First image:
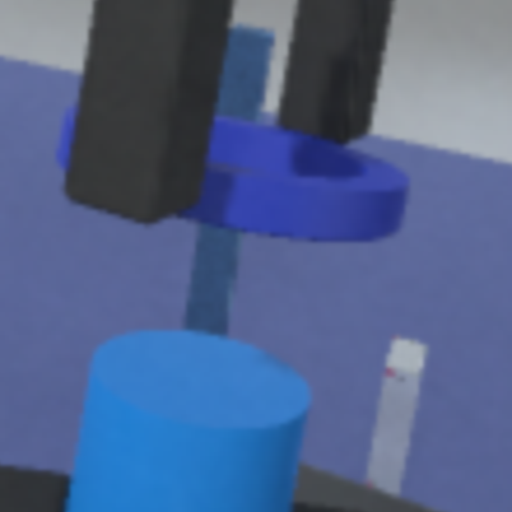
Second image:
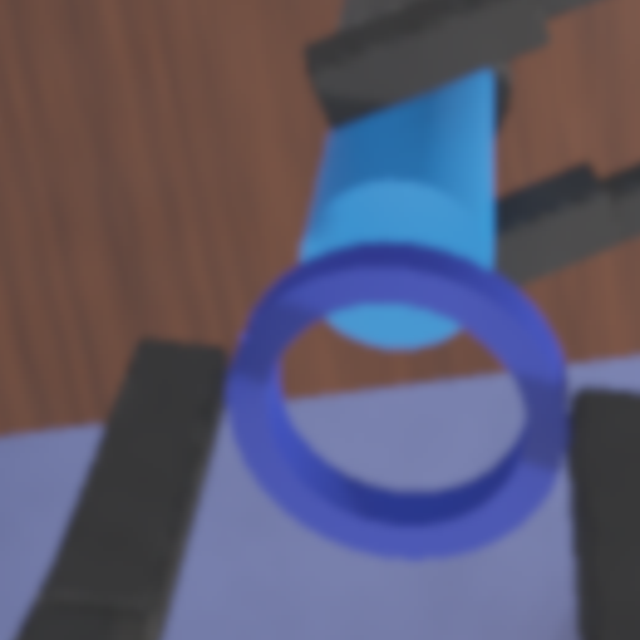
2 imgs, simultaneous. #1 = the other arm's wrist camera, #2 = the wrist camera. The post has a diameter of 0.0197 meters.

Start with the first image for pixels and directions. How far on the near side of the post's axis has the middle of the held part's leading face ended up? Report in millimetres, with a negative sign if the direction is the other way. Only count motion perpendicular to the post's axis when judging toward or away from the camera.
1.7
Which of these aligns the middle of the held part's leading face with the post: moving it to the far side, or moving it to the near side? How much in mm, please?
1.7 mm to the far side
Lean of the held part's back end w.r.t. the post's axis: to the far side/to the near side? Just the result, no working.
far side
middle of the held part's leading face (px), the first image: (228, 190)
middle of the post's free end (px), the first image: (201, 375)
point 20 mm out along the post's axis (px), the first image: (239, 158)
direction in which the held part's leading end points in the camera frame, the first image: [-0.19, 0.98, 0.01]
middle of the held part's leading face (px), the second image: (402, 384)
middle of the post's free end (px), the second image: (396, 265)
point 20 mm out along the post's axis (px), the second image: (379, 404)
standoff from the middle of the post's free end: 17.5 mm
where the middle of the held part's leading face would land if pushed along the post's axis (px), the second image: (413, 265)
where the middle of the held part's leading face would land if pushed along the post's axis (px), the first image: (194, 382)
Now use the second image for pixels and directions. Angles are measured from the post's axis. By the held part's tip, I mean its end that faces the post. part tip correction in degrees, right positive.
-4
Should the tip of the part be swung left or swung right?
It should be swung left.
